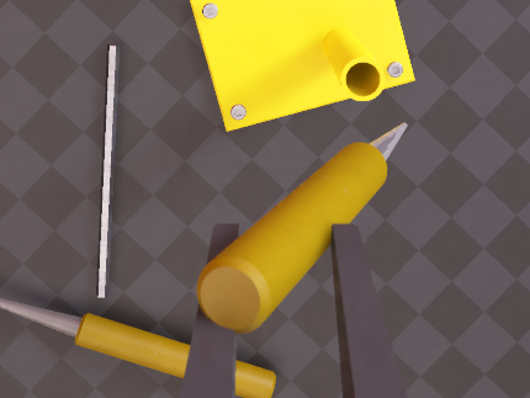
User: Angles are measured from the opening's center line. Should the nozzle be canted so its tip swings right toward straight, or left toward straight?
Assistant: Left
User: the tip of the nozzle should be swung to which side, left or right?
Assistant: left
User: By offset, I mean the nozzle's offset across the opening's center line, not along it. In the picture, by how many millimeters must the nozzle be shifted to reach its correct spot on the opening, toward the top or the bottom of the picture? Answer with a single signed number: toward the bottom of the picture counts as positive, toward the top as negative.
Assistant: -8.7 mm
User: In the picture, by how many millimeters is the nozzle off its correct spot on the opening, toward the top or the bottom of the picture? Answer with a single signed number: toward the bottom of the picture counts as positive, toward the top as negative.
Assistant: +8.7 mm
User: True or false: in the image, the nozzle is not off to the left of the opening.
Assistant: True
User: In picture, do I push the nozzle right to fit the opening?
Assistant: No
